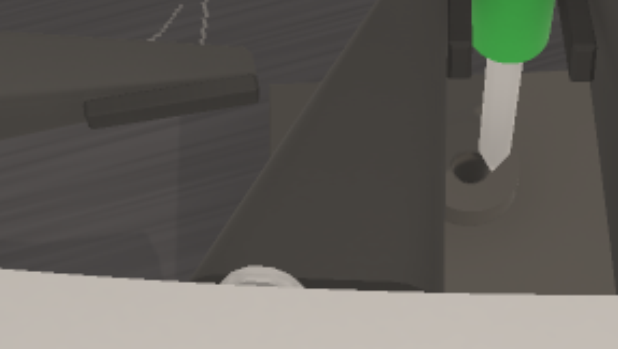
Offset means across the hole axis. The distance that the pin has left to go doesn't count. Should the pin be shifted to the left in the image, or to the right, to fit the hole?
It should be shifted to the left.
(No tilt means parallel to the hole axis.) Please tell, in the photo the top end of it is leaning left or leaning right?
left
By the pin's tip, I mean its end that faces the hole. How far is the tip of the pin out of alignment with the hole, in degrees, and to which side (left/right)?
1.5 degrees, right
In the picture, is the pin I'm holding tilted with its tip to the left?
No
